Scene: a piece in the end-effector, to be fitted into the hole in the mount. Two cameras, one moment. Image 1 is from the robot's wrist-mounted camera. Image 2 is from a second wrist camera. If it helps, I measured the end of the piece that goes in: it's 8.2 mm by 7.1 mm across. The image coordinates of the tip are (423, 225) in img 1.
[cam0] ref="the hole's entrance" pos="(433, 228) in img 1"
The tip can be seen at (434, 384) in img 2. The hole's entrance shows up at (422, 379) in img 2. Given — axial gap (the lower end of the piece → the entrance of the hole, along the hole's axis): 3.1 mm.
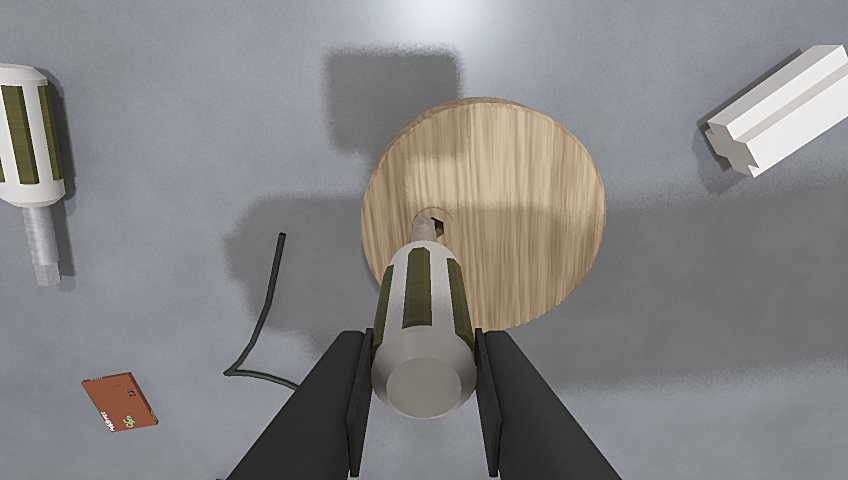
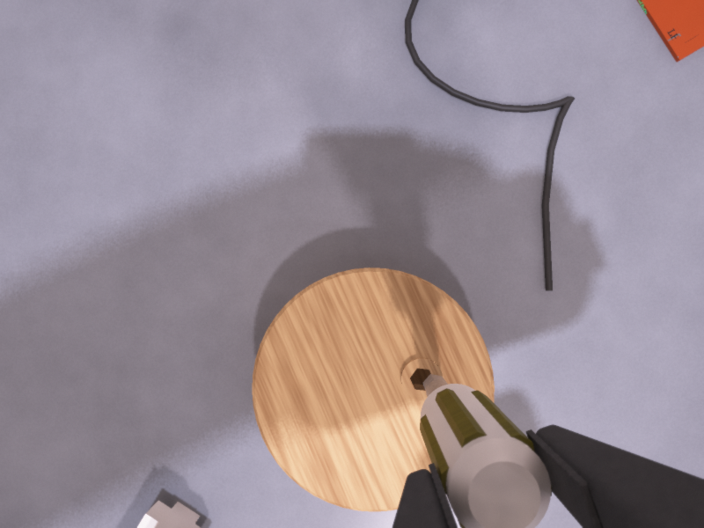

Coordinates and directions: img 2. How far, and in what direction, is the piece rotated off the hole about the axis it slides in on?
5 degrees clockwise
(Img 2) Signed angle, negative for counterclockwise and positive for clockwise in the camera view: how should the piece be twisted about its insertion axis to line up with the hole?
-5°
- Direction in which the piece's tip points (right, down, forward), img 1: [0.00, -0.36, 0.93]
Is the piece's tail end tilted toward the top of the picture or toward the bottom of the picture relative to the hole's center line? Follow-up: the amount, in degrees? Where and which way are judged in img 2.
1° down
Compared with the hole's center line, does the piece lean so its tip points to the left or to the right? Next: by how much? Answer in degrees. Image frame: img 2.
1° left
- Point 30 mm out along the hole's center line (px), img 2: (432, 400)
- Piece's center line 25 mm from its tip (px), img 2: (446, 404)
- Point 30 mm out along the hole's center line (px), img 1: (436, 266)
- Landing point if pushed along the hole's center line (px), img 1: (423, 222)
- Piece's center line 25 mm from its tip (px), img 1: (423, 254)
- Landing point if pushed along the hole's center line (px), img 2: (432, 382)
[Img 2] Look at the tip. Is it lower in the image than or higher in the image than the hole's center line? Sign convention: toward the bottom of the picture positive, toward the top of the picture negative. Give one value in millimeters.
1.1
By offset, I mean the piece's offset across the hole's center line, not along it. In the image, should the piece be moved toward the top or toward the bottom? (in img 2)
Top
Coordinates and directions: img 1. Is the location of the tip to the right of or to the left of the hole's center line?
Left
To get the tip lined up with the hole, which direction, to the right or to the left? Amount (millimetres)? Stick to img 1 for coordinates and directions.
3.1 mm right
